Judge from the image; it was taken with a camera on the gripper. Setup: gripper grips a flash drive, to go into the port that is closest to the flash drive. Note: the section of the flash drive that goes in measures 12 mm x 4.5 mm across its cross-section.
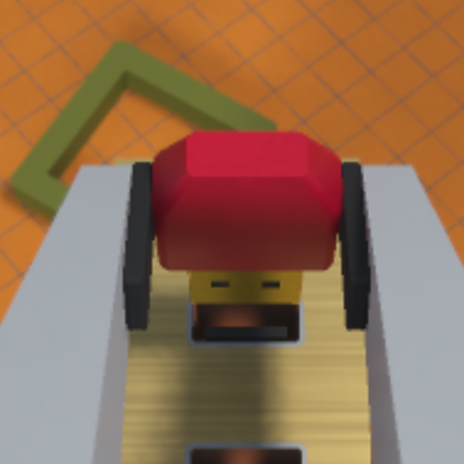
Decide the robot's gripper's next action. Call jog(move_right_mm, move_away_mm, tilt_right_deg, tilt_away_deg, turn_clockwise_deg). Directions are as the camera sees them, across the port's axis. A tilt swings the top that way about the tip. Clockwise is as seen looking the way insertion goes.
jog(0.0, -0.2, 0, 0, 0)
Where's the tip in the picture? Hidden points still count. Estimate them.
(245, 285)
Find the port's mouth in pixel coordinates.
(245, 322)
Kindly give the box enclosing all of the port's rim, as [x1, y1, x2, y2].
[191, 302, 300, 342]
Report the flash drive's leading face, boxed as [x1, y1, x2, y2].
[190, 266, 300, 304]
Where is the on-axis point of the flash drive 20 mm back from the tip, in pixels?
(246, 206)
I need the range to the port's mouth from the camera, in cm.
16.7 cm
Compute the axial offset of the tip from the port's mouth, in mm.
10.5
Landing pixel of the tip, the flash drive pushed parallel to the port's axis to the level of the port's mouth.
(245, 320)
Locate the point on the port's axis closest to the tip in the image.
(245, 287)
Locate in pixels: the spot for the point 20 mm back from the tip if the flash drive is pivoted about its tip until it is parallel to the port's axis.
(245, 206)
